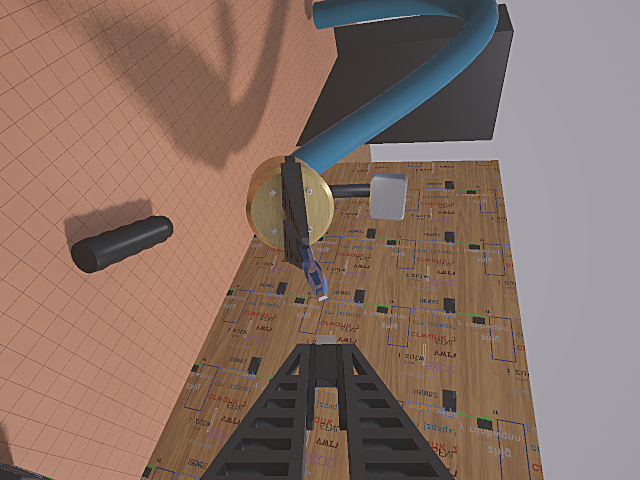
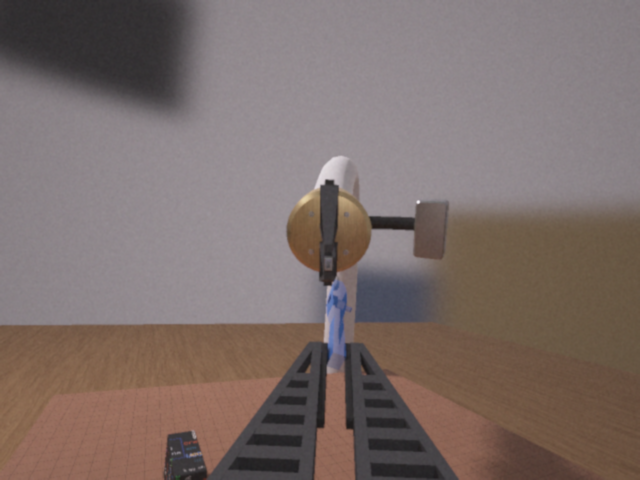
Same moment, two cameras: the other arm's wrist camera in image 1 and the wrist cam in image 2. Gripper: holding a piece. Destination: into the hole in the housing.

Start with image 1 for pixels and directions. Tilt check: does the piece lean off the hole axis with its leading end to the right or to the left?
right
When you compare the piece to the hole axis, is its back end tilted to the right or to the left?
left
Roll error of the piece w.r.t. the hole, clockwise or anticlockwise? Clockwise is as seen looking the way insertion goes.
clockwise
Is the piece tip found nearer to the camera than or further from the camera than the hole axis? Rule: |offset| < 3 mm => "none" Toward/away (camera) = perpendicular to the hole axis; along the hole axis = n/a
nearer
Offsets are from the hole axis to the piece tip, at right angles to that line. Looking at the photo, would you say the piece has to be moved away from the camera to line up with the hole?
Yes
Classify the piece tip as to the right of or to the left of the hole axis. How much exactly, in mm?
1 mm left
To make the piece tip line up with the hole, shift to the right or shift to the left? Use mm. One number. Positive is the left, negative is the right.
-1
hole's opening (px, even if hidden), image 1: (326, 338)
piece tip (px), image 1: (322, 298)
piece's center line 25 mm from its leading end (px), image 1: (314, 274)
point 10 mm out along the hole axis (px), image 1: (325, 324)
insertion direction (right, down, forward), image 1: [-0.01, 0.38, -0.92]
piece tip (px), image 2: (336, 279)
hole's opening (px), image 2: (328, 264)
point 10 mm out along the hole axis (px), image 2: (328, 269)
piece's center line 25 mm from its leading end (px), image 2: (336, 305)
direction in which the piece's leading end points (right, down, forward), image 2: [0.05, -0.39, 0.92]
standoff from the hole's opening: 24 mm
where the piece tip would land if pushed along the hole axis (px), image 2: (336, 267)
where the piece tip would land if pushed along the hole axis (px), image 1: (322, 329)
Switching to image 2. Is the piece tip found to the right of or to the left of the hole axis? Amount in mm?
5 mm right
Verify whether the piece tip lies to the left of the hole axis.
no
